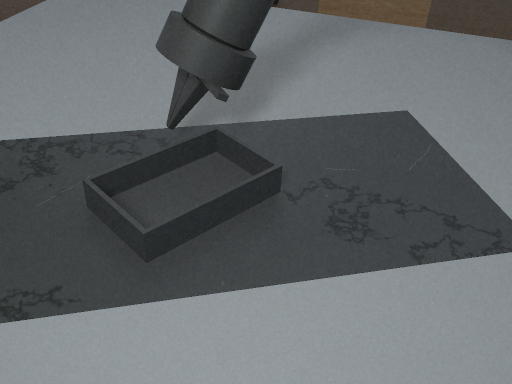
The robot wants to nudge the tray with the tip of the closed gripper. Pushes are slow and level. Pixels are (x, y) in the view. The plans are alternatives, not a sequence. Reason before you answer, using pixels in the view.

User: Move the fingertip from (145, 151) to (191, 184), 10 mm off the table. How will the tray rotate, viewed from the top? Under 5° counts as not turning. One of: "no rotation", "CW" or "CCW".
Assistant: Center of mass: (186, 190)
Looking along the push, its line passes 7 mm left of the center of mass.
Pushing on the left turns it clockwise.
Answer: CW

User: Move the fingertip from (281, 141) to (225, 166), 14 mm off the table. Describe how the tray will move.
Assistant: Center of mass: (186, 190)
Looking along the push, its line passes 1 mm right of the center of mass.
That leaves almost no lever to turn it.
Answer: It slides along with almost no turn.

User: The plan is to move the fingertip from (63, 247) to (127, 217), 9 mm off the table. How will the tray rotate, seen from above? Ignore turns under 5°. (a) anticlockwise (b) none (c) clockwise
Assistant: Center of mass: (186, 190)
The line of the push goes through the center of mass.
That leaves almost no lever to turn it.
Answer: b
